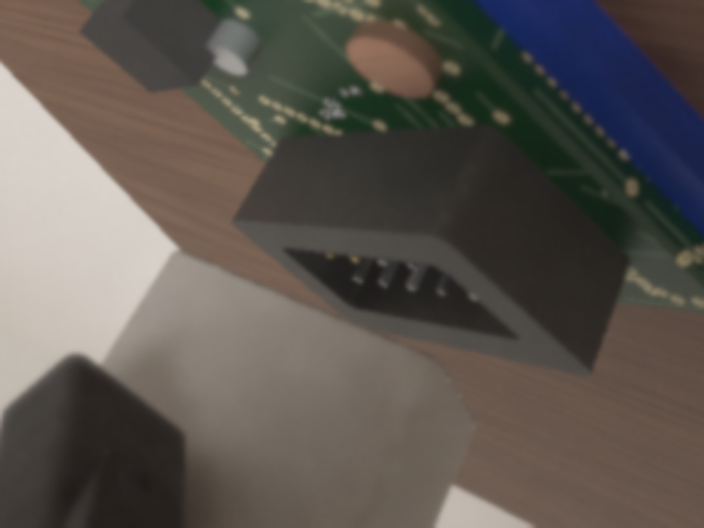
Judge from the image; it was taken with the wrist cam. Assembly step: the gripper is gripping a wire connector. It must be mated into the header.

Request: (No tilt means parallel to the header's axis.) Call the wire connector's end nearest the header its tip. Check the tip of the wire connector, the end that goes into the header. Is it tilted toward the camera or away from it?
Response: Away from it
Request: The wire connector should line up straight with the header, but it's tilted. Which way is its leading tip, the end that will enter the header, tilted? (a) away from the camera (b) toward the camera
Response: a
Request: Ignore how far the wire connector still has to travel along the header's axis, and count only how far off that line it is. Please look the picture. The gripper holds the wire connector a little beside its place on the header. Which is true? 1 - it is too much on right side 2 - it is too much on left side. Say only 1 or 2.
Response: 2
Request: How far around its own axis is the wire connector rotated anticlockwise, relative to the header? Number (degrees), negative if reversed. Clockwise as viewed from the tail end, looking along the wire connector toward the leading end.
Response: -27
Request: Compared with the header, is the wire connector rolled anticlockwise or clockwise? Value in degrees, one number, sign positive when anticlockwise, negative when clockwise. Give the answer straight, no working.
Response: -27
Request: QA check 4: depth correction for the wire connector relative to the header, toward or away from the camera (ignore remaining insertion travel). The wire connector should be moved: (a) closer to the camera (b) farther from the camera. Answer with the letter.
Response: b
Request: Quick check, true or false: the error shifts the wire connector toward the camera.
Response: True
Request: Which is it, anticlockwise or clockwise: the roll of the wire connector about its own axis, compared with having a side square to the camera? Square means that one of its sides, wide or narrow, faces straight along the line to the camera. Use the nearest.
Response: Anticlockwise
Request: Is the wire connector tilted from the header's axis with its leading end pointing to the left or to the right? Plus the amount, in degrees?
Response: 0°
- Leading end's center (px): (317, 330)
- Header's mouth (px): (389, 289)
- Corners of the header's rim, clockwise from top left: (277, 246), (438, 265), (525, 341), (351, 308)
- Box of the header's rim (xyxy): [277, 246, 525, 341]
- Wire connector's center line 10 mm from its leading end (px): (249, 460)
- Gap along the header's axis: 9.8 mm
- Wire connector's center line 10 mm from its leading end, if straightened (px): (249, 461)
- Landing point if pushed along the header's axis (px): (374, 218)
